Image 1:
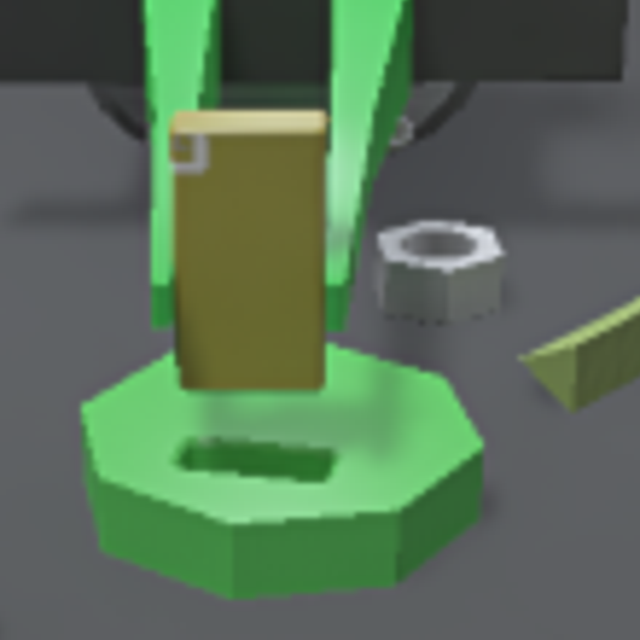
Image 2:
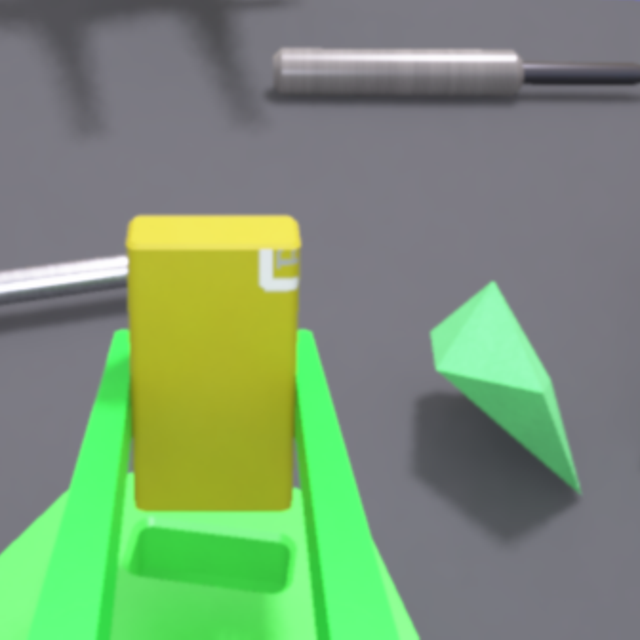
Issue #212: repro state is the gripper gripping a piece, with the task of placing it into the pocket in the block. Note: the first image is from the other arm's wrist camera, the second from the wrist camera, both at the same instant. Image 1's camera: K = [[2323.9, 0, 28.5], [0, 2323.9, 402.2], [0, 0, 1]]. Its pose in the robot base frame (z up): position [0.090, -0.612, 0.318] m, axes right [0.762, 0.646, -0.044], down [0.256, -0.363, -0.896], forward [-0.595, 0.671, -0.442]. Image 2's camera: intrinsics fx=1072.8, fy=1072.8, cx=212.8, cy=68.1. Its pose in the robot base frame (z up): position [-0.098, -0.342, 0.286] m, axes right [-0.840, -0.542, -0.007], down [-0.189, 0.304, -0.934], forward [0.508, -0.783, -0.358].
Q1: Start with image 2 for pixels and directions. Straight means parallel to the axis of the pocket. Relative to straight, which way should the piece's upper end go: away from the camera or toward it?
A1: Its upper end should go toward the camera.
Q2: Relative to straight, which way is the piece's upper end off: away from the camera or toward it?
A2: Its upper end is off away from the camera.
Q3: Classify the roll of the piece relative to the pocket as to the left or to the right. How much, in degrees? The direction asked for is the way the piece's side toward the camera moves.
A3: right, 10°
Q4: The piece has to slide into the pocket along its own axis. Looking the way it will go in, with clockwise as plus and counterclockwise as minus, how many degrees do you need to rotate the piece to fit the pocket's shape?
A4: +10°
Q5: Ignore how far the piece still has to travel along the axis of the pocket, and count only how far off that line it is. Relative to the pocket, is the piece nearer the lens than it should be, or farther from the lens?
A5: Nearer
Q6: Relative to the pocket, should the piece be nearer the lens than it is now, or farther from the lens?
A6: Farther
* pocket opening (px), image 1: (254, 459)
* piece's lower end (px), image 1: (251, 380)
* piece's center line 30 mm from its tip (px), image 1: (248, 132)
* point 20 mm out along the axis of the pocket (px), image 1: (254, 299)
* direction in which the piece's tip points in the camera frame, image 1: [0.05, 0.88, 0.47]
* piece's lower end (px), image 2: (213, 493)
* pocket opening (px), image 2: (210, 554)
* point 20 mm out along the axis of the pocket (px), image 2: (208, 406)
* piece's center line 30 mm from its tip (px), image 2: (213, 243)
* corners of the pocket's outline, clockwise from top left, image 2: (140, 519), (292, 538), (285, 591), (125, 569)
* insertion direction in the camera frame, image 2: [0.01, 0.93, 0.36]
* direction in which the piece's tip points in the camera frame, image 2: [0.00, 0.94, 0.33]
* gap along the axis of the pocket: 0.95 cm
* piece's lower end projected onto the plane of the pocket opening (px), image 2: (213, 561)
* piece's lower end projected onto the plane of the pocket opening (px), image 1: (251, 454)
